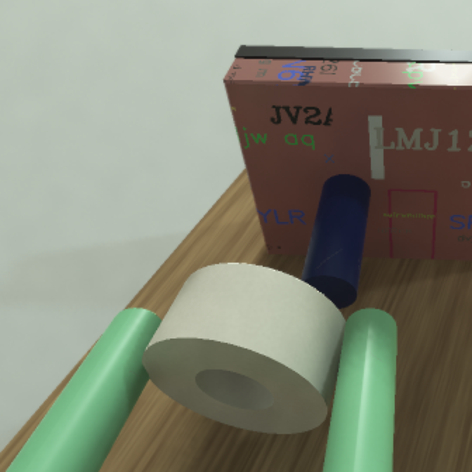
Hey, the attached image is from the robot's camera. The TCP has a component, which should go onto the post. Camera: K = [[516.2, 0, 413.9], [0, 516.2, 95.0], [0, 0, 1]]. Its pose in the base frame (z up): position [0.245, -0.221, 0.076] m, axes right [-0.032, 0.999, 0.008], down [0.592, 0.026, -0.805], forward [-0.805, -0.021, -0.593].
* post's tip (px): (327, 293)
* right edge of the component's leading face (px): (347, 339)
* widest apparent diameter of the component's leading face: 171 px
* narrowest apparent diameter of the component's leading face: 85 px
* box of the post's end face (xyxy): [298, 275, 357, 309]
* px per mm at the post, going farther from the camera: 2.7
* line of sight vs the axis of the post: 58.1°
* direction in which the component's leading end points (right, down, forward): [0.16, -0.58, 0.80]
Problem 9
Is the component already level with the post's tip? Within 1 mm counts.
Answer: no
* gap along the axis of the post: 6.7 mm
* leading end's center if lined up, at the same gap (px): (322, 323)
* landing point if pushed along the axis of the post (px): (274, 285)
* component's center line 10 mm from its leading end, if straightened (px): (251, 366)
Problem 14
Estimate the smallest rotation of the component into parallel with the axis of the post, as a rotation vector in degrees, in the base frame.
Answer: [0, 0, 7]
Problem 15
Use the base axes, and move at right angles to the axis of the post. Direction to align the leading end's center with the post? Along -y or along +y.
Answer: +y
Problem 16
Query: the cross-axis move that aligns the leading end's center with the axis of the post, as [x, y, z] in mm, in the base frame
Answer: [0.0, 11.0, -2.1]
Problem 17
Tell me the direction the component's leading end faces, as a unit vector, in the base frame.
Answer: [-0.99, 0.13, 0.00]
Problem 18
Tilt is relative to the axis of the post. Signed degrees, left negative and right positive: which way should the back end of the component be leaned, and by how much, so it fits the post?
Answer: +7.1°
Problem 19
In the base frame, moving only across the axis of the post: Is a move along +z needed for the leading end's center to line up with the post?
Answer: no
